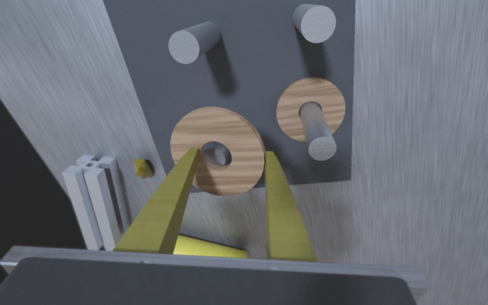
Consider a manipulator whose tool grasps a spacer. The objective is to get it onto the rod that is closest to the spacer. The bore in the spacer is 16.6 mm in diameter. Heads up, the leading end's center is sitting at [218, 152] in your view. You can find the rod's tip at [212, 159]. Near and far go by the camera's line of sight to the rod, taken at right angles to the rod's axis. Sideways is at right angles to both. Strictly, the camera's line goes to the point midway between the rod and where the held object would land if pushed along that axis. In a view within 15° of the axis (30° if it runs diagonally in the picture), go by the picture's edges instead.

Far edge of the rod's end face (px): [208, 169]
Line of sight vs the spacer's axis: 35°
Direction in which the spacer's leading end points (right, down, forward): [0.24, -0.47, 0.85]
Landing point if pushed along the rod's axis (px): [223, 139]
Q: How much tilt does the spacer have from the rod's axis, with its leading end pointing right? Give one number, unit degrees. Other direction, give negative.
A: 8
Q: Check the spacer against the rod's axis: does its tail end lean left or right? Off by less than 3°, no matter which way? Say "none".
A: Left
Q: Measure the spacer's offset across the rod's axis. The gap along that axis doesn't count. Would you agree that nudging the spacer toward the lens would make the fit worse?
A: Yes
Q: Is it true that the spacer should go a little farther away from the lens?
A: Yes
